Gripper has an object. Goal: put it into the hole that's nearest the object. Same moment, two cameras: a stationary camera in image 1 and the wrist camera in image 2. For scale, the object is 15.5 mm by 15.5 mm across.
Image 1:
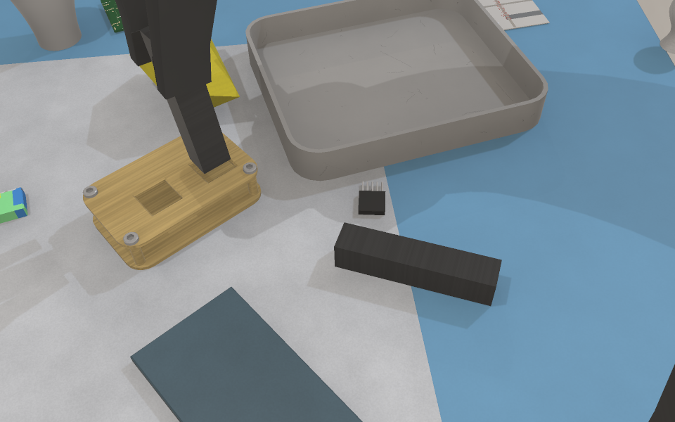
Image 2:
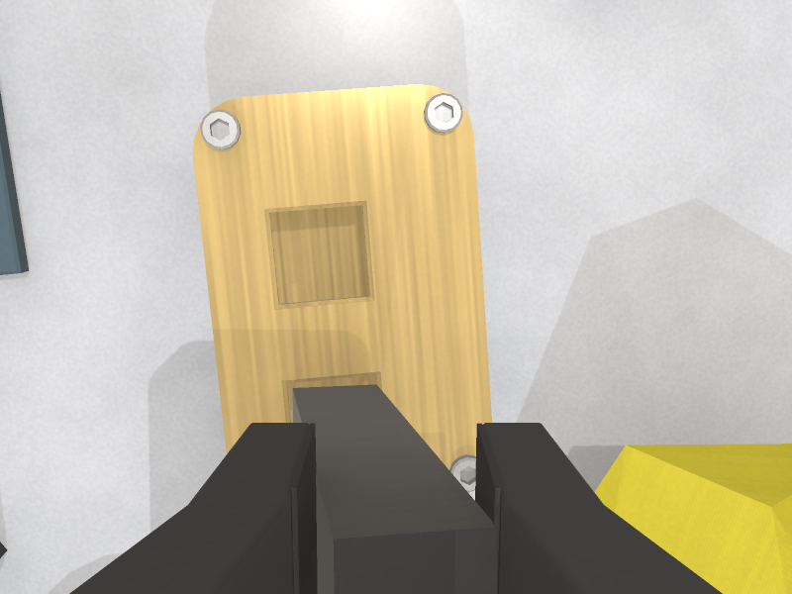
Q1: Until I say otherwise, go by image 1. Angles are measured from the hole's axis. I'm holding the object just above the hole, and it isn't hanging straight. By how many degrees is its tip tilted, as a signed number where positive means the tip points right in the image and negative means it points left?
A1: 6°
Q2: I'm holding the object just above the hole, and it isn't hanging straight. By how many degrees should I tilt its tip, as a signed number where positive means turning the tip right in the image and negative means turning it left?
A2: -6°
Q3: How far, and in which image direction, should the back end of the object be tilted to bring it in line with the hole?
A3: 6° to the right
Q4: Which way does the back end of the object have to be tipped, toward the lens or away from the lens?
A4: Toward the lens
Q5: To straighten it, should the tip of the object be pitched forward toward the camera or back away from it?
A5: The tip should be pitched back away from the camera.
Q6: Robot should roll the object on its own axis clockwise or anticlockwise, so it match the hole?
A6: anticlockwise
